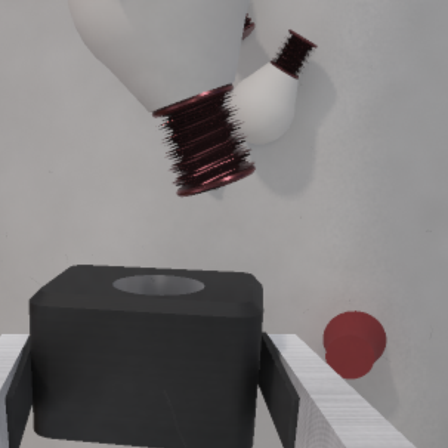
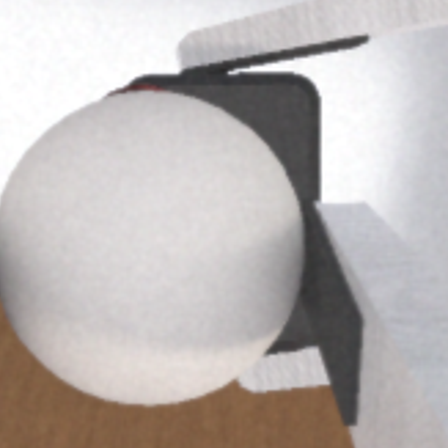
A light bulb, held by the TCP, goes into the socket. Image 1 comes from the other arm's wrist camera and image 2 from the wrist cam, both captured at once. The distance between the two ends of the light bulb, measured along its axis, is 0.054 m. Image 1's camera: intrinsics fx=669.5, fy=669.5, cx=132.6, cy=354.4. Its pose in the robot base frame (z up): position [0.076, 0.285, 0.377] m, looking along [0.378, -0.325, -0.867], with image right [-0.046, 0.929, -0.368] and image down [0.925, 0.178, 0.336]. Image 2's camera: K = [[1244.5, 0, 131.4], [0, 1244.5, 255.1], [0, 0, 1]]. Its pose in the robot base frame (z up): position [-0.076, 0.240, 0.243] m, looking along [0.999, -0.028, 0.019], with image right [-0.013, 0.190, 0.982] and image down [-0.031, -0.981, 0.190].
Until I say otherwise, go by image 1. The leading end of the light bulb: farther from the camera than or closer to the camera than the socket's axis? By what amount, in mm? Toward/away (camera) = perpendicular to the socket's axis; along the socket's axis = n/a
farther, 13.0 mm

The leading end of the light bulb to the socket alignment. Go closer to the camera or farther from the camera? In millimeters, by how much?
closer, 13.0 mm

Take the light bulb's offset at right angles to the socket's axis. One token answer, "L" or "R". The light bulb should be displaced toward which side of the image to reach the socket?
L

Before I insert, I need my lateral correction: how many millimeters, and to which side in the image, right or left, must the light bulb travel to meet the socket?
10.5 mm, left

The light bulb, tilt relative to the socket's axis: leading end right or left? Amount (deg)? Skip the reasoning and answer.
right, 19°

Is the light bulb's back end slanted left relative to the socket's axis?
yes
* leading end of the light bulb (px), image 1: [216, 183]
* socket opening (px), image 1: [158, 284]
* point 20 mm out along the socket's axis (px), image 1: [161, 176]
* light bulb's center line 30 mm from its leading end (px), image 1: [170, 26]
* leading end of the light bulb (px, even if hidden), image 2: [139, 141]
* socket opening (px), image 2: [236, 203]
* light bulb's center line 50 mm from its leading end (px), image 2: [151, 297]
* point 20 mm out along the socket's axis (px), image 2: [242, 208]
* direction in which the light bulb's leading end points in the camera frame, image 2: [-0.02, -0.40, 0.92]
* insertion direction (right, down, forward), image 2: [0.04, -0.07, 1.00]
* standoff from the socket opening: 17.9 mm
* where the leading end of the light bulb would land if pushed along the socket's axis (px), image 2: [143, 143]
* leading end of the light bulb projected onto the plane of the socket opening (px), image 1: [211, 272]

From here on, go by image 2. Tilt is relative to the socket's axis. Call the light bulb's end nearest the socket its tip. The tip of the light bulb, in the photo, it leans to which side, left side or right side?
left
